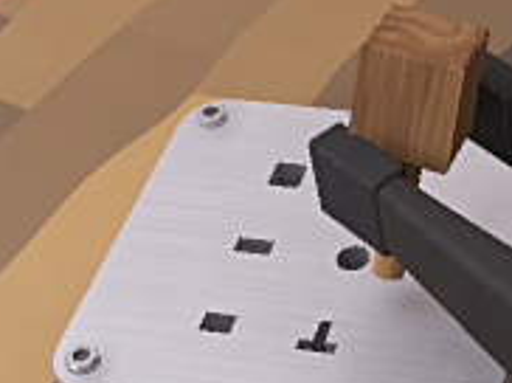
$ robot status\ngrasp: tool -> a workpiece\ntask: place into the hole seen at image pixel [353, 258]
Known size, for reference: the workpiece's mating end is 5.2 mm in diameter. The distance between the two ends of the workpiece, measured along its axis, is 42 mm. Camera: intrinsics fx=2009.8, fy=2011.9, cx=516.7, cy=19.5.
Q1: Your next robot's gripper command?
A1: Swing the workpiece's rear end 16° to the left and 11° nearer to the camera, pivoting on its tip. Move the workpiece 5.1 mm to the left and 7.9 mm further from the camera. Then guide it straight in.

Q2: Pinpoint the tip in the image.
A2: (388, 271)

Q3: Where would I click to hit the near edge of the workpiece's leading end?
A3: (390, 280)

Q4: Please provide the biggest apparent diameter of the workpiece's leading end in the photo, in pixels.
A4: 33 px

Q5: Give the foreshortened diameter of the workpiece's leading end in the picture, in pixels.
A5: 18 px

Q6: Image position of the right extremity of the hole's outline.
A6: (370, 254)

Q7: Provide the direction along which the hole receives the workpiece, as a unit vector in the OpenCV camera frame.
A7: [0.08, 0.78, 0.62]

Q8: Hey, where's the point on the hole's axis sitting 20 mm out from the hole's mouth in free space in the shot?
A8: (336, 167)

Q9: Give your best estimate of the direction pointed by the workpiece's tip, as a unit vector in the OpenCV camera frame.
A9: [-0.17, 0.89, 0.42]

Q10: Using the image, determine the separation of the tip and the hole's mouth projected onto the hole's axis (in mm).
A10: 3.5 mm

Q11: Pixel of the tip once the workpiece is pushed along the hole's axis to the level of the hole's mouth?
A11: (390, 286)

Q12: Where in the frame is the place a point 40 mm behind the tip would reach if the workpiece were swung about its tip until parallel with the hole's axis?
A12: (354, 78)

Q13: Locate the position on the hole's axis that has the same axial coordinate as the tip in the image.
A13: (350, 242)
